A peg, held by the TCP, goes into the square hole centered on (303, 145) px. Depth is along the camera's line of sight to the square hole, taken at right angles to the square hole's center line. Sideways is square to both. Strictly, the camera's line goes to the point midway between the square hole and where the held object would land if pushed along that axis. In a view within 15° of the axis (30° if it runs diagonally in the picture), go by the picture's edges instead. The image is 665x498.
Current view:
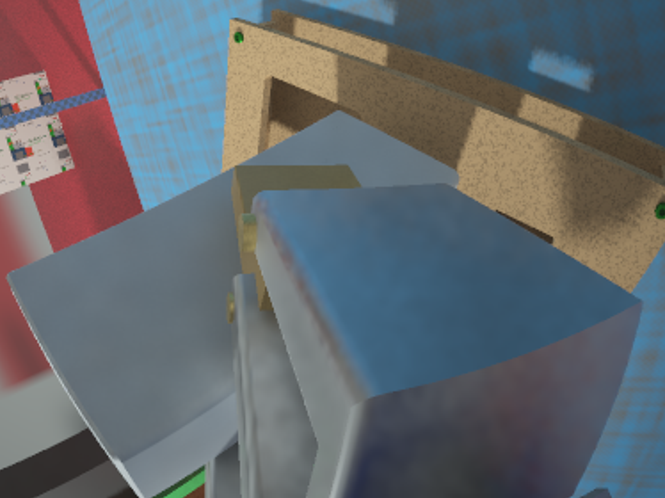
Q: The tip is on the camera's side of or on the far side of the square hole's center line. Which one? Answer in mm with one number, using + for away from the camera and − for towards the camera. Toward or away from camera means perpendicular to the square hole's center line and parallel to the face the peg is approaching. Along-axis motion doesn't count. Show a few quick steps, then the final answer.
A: Tip at (379, 196), square hole at (303, 145)
Gap along the axis ≈ 12.9 mm
Pushed straight in, it lands at (399, 177)
Its miss has a component of 61.9 px towards the camera
Scale that way ≈ 2.41 px/mm
Offset = 61.9 / 2.41 = 25.7 mm
Final answer: -25.7

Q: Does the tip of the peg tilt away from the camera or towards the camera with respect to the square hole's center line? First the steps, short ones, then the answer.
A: If it were straight, the peg would be seen about 40° from end-on
It's seen about 44° from end-on
Its back end leans 44 - 40 = 4° away from the camera, so its tip points towards the camera
Final answer: towards

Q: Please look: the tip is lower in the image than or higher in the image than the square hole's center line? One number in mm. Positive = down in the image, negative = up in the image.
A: 26.7

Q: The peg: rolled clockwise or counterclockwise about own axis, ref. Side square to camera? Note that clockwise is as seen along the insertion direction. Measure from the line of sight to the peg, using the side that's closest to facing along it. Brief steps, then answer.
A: Across its tip, its midline runs from (327, 165) to (436, 230)
Square to the camera, that would run from (336, 145) to (421, 248)
So it's rolled about 25° counterclockwise
Final answer: counterclockwise

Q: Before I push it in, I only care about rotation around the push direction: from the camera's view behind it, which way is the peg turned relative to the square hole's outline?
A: Clockwise
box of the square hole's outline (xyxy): [255, 73, 363, 217]
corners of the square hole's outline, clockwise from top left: (265, 73), (363, 114), (339, 217), (255, 168)
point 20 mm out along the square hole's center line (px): (264, 167)
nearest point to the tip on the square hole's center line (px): (279, 159)
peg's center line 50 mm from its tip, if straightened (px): (256, 297)
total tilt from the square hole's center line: 4°
